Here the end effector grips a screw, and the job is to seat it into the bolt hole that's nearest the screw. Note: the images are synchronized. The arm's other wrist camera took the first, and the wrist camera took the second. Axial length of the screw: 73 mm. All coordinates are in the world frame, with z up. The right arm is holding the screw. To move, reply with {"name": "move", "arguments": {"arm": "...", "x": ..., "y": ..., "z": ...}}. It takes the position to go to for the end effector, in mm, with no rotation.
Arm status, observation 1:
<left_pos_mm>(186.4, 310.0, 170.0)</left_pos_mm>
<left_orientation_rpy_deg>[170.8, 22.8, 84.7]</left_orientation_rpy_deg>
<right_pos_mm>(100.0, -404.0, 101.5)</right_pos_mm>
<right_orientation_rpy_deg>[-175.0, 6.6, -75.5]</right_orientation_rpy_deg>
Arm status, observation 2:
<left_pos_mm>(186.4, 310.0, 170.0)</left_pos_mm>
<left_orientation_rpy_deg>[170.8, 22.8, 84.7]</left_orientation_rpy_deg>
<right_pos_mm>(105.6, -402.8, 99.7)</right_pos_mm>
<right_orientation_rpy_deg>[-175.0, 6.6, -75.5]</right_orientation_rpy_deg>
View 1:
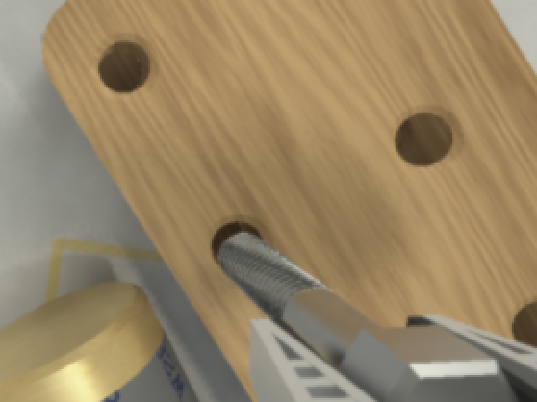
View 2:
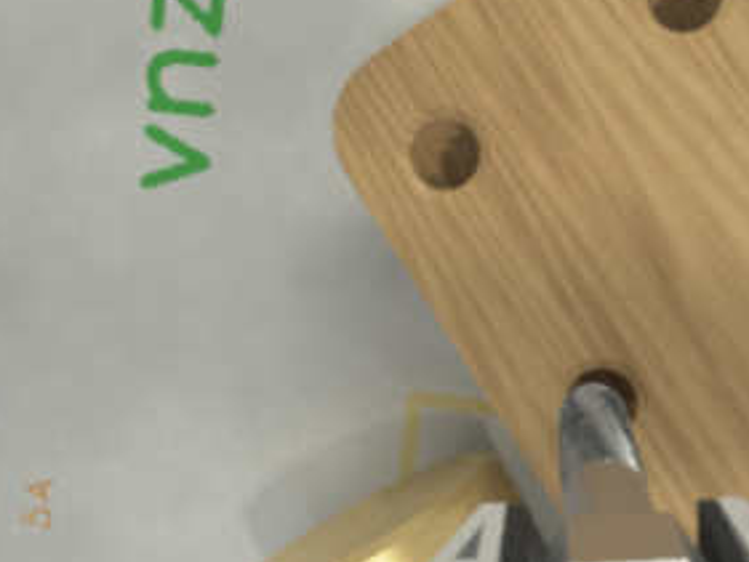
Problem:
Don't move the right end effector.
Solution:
{"name": "move", "arguments": {"arm": "right", "x": 105.6, "y": -402.8, "z": 99.7}}
